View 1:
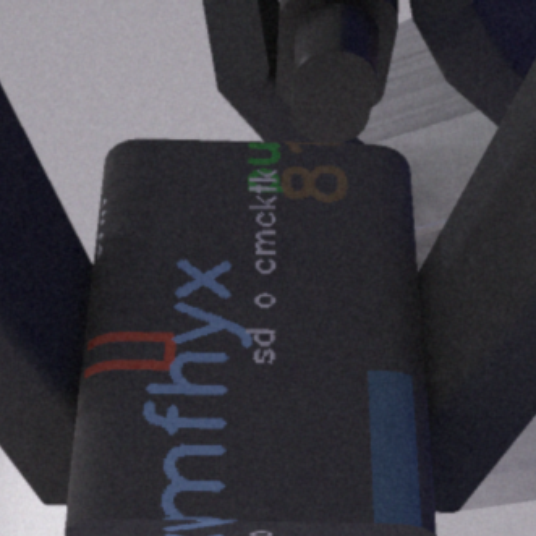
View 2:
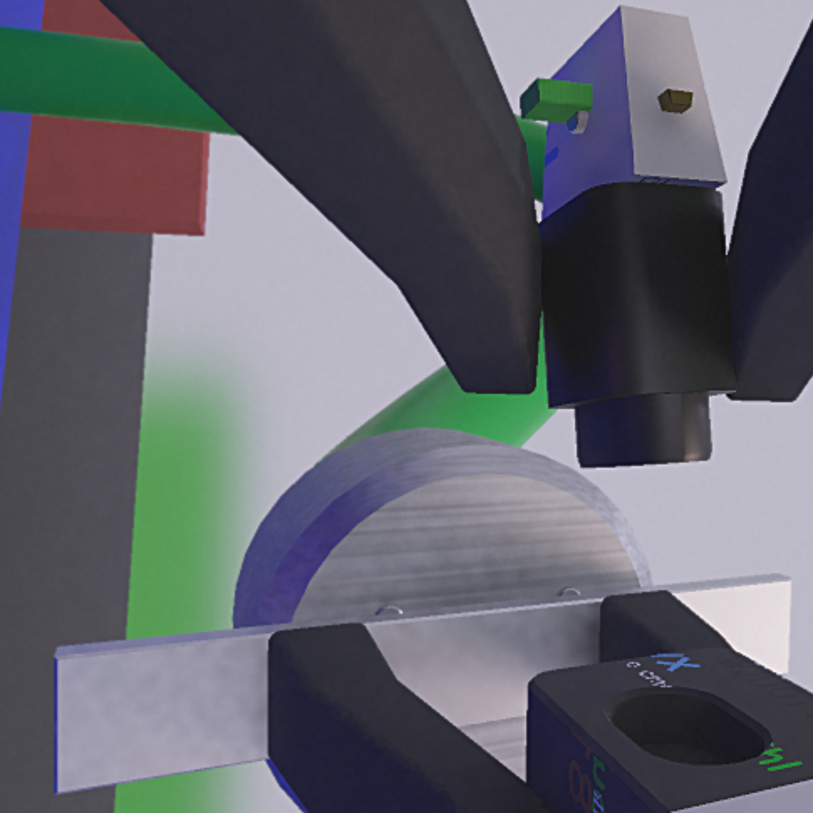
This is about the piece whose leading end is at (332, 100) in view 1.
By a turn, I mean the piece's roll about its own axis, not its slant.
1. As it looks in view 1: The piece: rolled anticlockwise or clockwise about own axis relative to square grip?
Clockwise
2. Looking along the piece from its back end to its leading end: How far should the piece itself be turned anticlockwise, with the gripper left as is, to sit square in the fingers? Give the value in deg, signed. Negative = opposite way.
-26
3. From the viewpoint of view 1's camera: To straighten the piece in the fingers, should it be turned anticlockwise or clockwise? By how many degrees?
Anticlockwise, 26°
